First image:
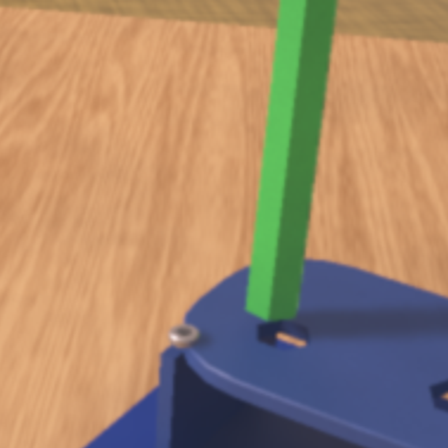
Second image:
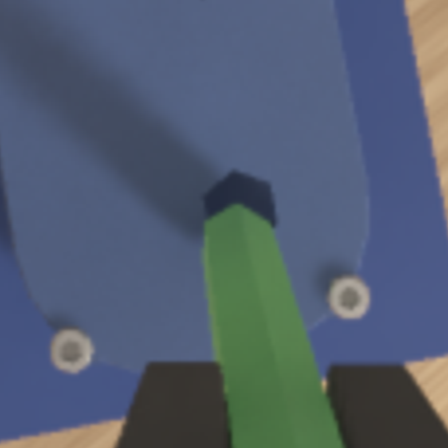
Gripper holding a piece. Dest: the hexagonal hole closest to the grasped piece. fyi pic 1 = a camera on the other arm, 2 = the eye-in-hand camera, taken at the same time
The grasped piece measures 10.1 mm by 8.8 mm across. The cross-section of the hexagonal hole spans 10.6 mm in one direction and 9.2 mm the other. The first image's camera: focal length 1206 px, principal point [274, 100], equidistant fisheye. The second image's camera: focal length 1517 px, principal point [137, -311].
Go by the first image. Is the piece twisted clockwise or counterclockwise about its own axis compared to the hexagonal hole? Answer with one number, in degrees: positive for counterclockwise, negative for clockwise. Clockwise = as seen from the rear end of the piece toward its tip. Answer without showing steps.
-11

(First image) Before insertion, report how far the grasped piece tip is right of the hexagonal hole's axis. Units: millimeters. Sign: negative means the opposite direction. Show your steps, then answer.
Tip at [272, 307], hexagonal hole at [283, 334]
Gap along the axis ≈ 3.7 mm
Pushed straight in, it lands at [270, 325]
Its miss has a component of 13.3 px left
Scale that way ≈ 5.62 px/mm
Offset = 13.3 / 5.62 = 2.4 mm
Answer: -2.4

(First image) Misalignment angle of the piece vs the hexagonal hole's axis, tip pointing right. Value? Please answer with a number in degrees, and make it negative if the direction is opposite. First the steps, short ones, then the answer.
Tip at [272, 307]
50 mm back along its center line: [305, 36]
If it were straight, that would be at [299, 38]
The difference has a component of 5.2 px right
At about 6.2 px/mm, that's 5.2 / 6.2 = 0.8 mm
Its rear end leans asin(0.8 / 50) = 1° that way, so its tip points left
Answer: -1

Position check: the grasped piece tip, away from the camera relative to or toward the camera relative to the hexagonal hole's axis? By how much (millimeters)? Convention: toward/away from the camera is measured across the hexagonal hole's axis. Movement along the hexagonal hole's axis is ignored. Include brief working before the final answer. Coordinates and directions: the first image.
The first image: tip at [272, 307], hexagonal hole at [283, 334]
The second image: tip at [237, 243], hexagonal hole at [240, 209]
Let g be the gap along the axis, d the offset away from the first image's camera, and s the offset to the right in the first image
s ≈ -2.4 mm
In the first image it looks 4.5 mm out along the axis: 0.85 g + 0.53 d = 4.5
In the second image it looks -2.1 mm across the axis (right is positive): -0.98 d - 0.21 s = -2.1
Solving: g = 3.6 mm, d = 2.7 mm
Answer: Away, 2.7 mm
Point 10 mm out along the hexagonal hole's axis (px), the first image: [288, 285]
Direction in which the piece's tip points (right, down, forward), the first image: [-0.11, 0.94, 0.33]
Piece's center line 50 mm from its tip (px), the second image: [263, 366]
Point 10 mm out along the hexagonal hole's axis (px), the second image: [247, 226]
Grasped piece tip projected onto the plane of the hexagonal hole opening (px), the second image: [234, 236]
